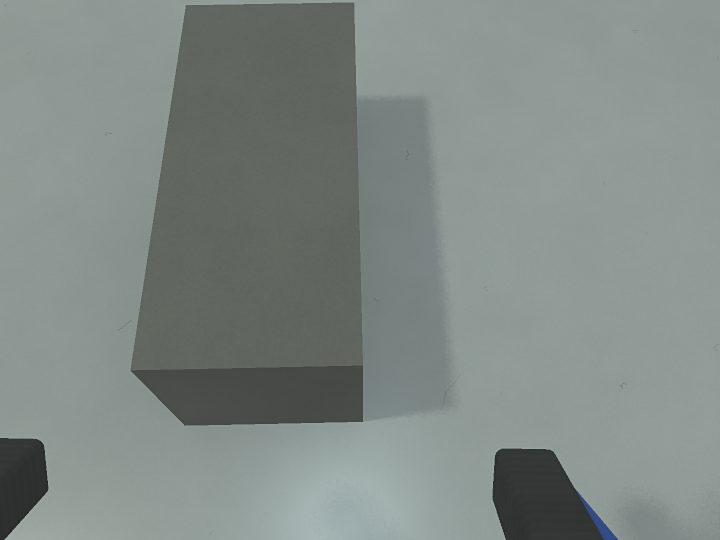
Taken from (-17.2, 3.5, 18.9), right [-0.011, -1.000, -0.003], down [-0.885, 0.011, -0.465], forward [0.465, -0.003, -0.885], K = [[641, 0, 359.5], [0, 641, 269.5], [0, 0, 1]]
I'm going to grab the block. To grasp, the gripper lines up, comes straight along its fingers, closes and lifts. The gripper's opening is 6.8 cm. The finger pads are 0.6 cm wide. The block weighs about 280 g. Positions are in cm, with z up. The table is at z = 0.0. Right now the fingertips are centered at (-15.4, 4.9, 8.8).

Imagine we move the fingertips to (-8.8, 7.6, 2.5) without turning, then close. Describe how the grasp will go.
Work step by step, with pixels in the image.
Open fingertips: (95, 277) and (332, 281)
Their height above the table: 2.5 cm
Way in: a finger hits the block at (328, 333).
Answer: A finger hits the block on the way in.
